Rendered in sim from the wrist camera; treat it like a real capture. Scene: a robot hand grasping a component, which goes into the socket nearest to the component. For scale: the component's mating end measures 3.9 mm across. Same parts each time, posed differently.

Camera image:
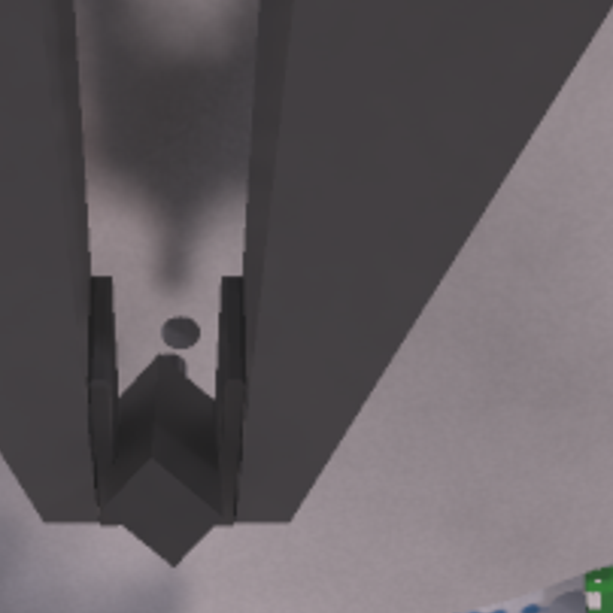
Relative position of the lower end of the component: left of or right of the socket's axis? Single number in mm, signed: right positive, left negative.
-1.0

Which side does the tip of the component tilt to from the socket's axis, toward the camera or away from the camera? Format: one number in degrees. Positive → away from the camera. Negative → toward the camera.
19

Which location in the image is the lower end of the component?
[169, 370]

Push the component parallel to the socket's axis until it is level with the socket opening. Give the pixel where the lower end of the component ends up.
[171, 323]

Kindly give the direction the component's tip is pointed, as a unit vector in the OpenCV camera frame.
[0.02, -0.35, 0.94]

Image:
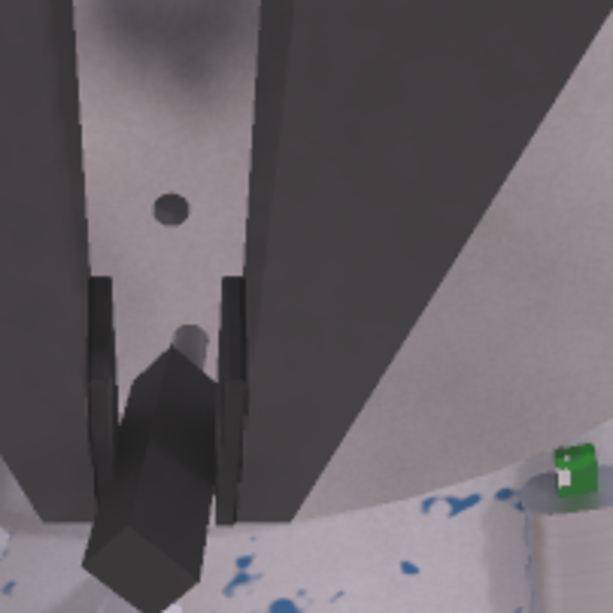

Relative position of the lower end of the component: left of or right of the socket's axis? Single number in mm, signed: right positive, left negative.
1.9

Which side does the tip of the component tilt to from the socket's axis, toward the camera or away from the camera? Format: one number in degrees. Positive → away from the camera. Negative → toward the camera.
4

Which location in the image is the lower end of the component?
[190, 339]

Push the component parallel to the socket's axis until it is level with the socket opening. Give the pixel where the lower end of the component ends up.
[187, 209]

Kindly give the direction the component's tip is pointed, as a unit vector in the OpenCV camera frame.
[0.12, -0.56, 0.82]

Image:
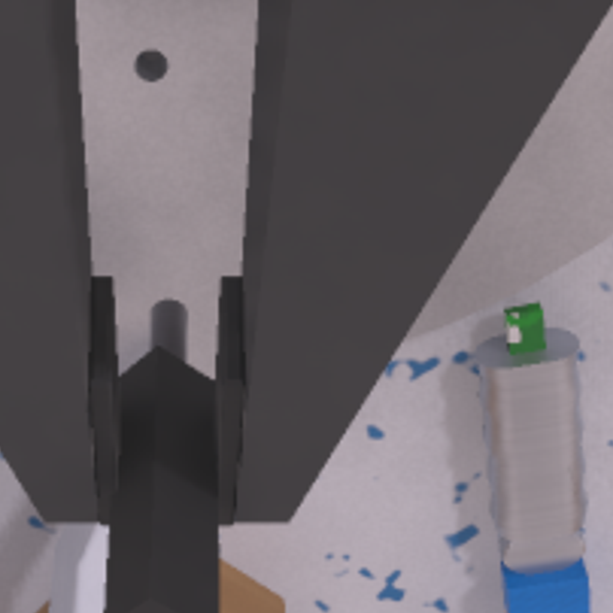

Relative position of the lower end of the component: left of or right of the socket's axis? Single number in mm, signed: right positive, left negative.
2.3

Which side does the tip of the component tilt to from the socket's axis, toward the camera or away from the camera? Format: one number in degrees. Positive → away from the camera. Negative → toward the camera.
-13

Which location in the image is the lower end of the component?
[168, 312]

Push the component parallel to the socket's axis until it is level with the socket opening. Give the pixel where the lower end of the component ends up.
[168, 81]

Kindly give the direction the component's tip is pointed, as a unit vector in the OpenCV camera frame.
[0.02, -0.75, 0.66]

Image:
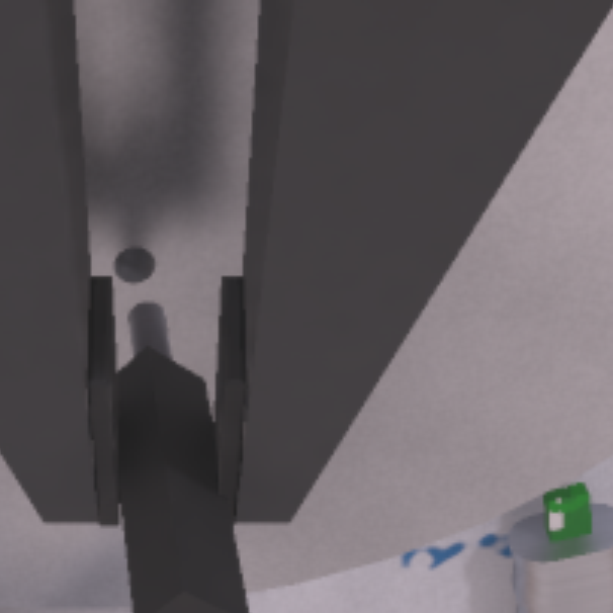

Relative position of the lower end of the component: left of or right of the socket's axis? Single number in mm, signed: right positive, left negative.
0.3

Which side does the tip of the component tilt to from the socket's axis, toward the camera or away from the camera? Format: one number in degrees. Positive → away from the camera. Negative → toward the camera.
-9

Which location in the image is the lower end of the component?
[146, 315]

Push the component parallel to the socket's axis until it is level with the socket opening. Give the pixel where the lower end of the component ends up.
[139, 275]

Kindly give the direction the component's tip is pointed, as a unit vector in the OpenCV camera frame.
[-0.11, -0.73, 0.68]

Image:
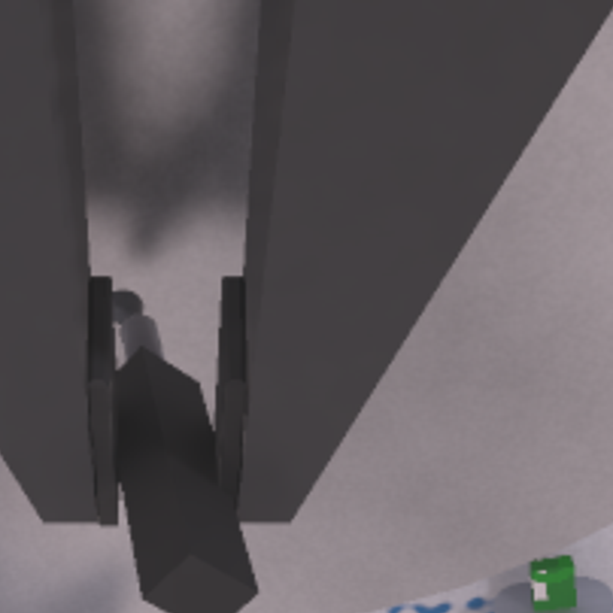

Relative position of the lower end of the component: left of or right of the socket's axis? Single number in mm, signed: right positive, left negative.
1.7

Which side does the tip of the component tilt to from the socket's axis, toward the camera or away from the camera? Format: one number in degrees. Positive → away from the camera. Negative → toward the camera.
-2

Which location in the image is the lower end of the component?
[138, 329]

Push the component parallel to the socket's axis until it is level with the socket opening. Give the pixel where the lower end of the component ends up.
[139, 286]

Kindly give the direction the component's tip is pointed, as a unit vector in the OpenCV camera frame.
[-0.15, -0.63, 0.76]

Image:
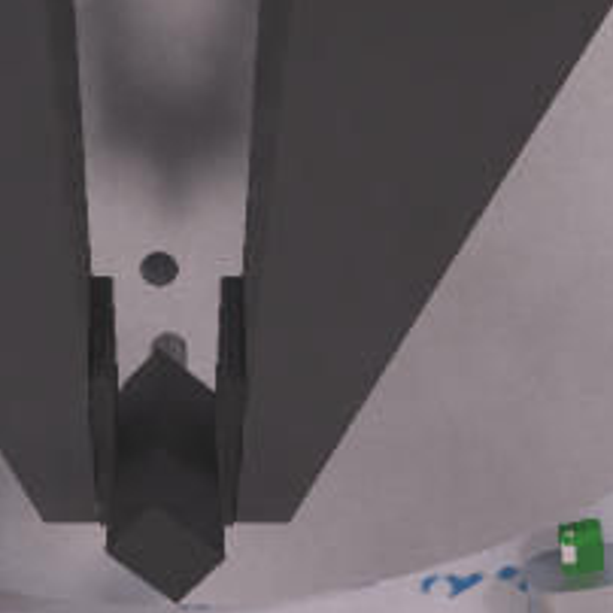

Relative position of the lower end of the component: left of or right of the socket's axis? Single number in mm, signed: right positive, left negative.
1.2

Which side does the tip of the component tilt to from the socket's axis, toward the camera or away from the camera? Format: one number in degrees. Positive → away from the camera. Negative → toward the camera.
4

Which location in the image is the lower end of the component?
[168, 348]

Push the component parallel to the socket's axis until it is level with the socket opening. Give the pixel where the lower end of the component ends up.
[169, 271]

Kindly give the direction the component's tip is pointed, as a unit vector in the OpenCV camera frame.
[0.01, -0.50, 0.87]

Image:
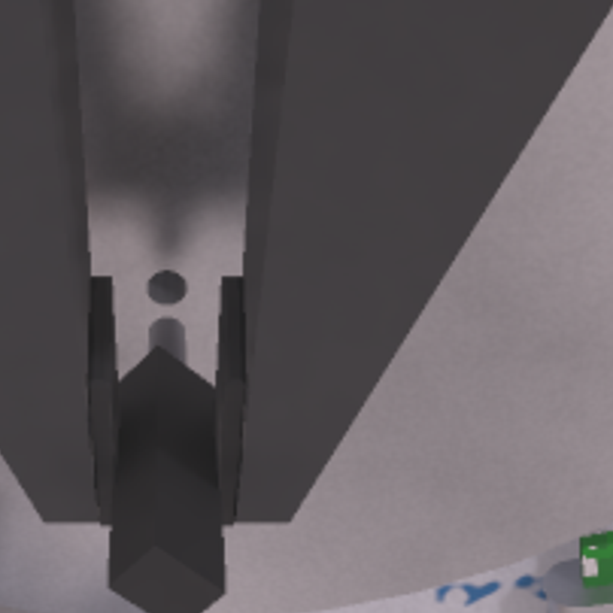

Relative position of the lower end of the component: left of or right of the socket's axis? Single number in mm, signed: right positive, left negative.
0.0

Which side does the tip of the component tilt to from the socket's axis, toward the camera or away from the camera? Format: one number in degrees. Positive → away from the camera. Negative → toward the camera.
0

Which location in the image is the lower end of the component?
[166, 331]

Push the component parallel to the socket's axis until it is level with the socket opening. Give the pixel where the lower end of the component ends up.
[166, 288]

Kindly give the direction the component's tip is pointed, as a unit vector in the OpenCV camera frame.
[0.00, -0.61, 0.79]
